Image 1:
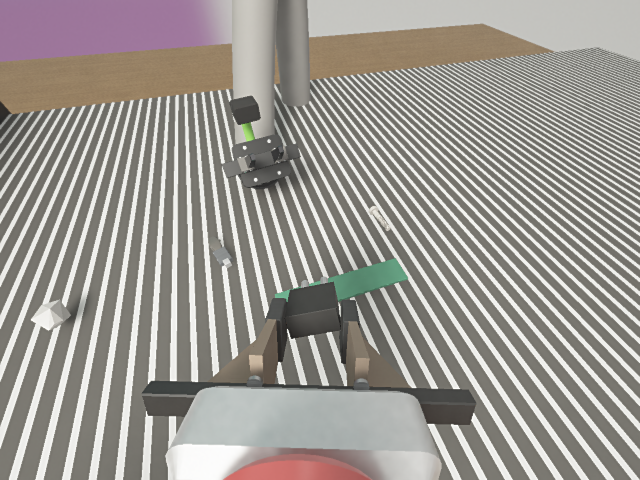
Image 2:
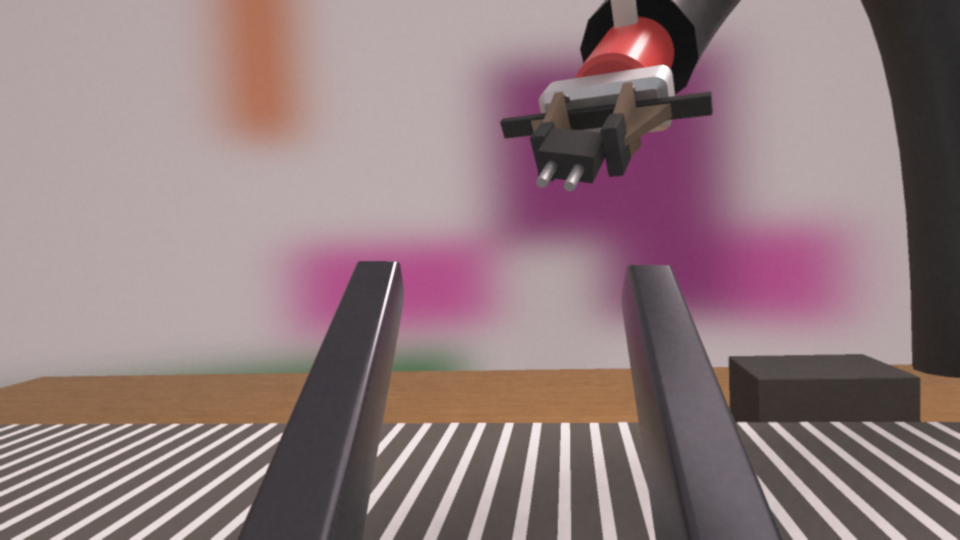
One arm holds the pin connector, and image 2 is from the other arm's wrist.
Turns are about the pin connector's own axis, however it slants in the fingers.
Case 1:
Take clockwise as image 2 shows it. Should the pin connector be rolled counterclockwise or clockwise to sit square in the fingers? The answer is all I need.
counterclockwise

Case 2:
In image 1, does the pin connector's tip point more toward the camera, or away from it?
away

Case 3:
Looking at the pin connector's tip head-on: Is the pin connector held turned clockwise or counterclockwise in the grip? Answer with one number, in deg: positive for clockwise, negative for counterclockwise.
13

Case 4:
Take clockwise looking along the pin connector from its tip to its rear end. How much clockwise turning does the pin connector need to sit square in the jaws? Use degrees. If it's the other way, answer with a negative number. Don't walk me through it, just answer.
-13
